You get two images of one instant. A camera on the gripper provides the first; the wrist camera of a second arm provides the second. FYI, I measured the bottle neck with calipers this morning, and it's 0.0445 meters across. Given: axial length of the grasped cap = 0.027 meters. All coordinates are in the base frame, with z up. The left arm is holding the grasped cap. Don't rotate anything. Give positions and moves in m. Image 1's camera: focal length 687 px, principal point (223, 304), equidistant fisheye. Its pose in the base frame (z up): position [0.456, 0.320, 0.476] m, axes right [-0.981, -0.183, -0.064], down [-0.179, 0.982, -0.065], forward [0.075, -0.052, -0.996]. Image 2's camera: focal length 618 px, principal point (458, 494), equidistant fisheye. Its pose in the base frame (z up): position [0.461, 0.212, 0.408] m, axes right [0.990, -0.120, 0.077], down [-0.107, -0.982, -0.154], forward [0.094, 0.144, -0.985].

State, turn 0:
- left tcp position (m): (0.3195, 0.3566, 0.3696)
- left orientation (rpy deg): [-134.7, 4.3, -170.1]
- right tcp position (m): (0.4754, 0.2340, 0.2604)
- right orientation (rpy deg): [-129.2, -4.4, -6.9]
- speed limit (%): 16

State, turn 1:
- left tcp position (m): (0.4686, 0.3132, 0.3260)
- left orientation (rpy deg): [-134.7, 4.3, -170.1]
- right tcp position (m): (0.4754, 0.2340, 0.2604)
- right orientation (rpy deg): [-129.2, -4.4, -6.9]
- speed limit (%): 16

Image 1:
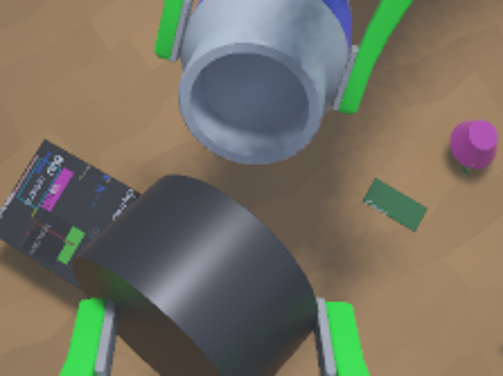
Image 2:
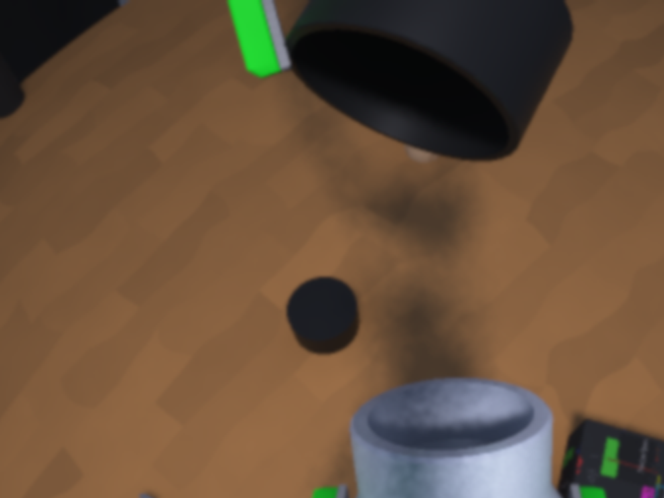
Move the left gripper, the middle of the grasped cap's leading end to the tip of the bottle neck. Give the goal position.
(0.4753, 0.2616, 0.2840)
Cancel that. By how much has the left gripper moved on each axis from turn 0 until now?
(0.1491, -0.0434, -0.0436)
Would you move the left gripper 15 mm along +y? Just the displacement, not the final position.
(0.0000, 0.0150, 0.0000)
